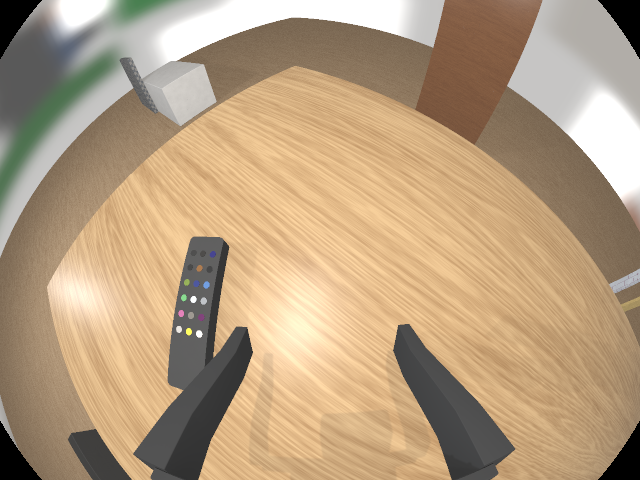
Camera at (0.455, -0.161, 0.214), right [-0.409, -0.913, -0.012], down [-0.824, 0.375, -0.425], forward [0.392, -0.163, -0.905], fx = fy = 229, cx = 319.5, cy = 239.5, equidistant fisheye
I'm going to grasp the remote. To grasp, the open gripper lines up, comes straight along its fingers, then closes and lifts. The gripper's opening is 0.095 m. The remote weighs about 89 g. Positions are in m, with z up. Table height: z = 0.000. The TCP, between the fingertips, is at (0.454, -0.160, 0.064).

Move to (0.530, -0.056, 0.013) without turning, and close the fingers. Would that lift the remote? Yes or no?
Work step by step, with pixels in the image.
Open fingertips: (158, 299) and (236, 307)
Their height above the table: 0.013 m
Way in: clear.
The fingers overlap it by 0.014 m from their tips.
Width at the pads: 0.042 m
Once gripped, the pads press on it head-on.
Weight: about 89 g
Center of mass: (195, 312)
The pads can hold that.
Answer: Yes

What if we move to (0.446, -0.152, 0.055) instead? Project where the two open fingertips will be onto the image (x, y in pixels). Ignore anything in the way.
(248, 354) and (385, 353)

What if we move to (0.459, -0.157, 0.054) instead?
(248, 335) and (384, 334)

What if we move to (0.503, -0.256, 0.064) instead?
(349, 225) and (457, 225)

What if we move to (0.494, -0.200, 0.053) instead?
(286, 270) and (410, 267)

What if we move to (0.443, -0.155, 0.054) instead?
(254, 357) and (391, 355)

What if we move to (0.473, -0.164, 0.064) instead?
(245, 311) and (387, 310)

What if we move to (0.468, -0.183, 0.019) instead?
(285, 316) and (395, 312)

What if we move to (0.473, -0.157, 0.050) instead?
(244, 317) and (375, 317)
